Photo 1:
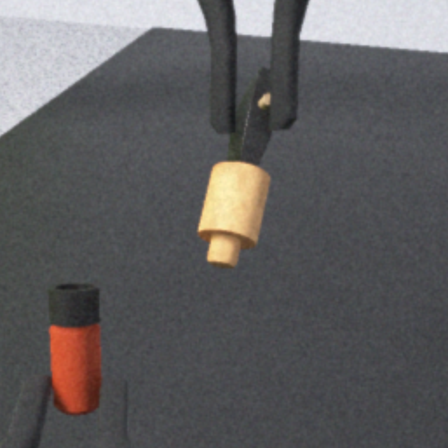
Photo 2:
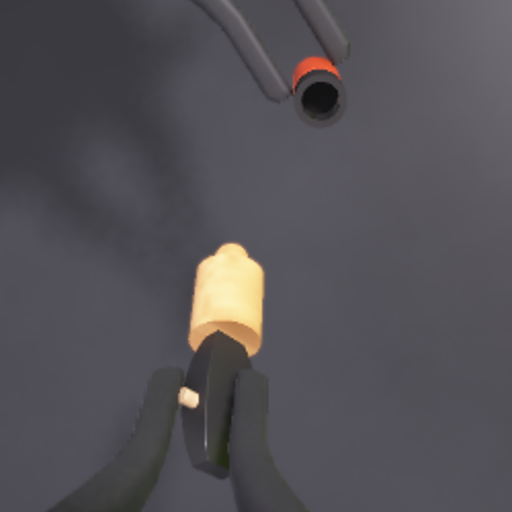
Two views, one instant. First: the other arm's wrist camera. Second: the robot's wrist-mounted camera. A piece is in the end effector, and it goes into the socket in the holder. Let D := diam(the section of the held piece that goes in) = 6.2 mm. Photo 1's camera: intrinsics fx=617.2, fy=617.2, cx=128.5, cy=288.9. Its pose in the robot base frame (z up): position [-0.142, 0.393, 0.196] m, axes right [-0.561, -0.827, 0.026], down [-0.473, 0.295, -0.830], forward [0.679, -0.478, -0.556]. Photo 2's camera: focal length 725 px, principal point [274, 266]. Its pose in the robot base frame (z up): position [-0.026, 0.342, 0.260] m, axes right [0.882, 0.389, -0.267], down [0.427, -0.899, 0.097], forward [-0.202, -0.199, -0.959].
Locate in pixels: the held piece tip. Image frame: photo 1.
[221, 264]

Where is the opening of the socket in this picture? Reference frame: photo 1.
[73, 286]

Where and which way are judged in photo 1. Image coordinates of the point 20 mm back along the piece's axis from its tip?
[240, 176]

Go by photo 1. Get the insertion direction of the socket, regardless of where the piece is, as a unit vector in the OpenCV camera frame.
[0.02, 0.98, 0.19]

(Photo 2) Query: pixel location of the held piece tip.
[232, 253]

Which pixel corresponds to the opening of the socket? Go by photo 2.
[320, 101]

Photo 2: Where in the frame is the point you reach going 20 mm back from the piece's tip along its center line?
[225, 339]

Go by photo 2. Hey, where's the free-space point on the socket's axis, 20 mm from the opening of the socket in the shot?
[326, 126]

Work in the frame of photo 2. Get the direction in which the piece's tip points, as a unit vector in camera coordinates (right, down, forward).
[0.02, -0.76, 0.65]

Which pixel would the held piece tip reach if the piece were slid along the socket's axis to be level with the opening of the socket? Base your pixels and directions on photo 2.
[232, 250]

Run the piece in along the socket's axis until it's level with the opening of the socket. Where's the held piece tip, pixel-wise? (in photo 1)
[220, 271]

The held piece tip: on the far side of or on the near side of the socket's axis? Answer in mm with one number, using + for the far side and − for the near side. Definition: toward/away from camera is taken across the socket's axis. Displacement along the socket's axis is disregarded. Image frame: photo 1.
15.3

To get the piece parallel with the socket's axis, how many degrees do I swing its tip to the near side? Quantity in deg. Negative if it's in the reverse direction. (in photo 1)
-22

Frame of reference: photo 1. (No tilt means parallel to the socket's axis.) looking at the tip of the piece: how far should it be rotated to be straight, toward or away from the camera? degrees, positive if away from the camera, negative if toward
+22°
